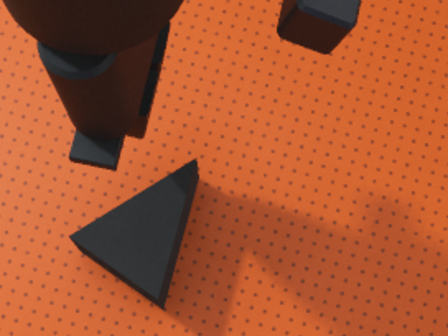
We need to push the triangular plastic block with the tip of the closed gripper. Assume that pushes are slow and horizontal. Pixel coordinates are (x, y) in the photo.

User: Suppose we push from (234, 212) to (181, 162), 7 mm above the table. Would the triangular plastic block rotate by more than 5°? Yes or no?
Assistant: Yes
